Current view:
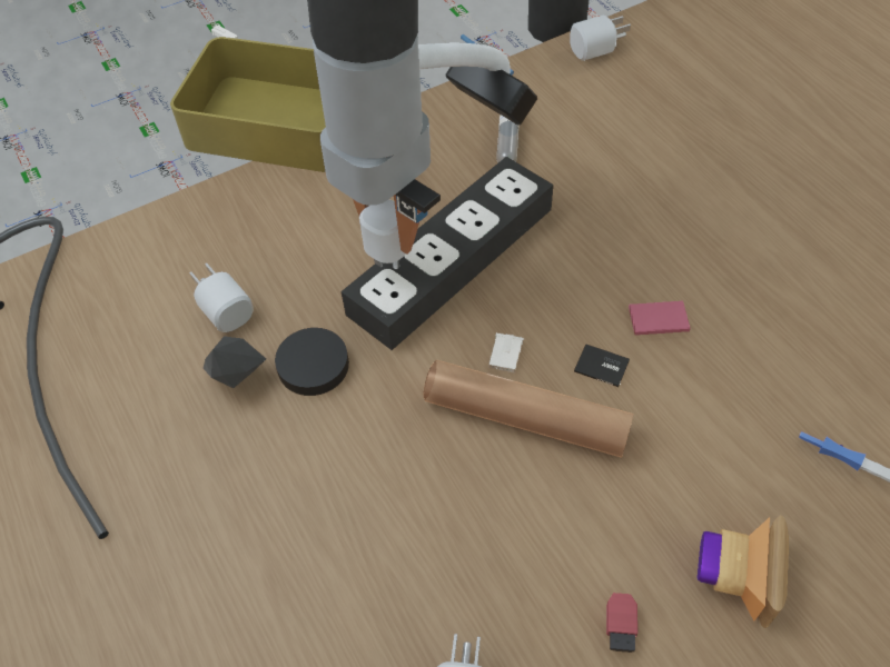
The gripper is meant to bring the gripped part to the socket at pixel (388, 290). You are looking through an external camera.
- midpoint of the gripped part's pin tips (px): (389, 262)
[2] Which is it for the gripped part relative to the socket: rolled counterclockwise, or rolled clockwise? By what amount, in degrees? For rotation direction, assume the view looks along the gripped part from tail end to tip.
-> 4° counterclockwise
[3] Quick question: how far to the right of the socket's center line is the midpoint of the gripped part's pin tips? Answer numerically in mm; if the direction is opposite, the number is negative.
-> 3.4
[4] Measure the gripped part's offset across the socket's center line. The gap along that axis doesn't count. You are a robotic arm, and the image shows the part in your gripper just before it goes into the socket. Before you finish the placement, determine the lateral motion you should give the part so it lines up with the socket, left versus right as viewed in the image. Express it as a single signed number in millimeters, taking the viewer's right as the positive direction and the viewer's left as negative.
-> -3.4 mm
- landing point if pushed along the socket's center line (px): (391, 271)
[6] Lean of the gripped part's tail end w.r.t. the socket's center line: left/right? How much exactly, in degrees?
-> 0°
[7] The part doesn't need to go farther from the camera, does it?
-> No, it doesn't.
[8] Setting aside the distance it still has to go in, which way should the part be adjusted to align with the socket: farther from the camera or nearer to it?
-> Nearer
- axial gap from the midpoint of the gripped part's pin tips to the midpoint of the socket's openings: 9.2 mm
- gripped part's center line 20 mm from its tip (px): (387, 243)
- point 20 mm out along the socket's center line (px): (386, 272)
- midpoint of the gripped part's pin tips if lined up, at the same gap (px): (387, 282)
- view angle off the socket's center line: 39°
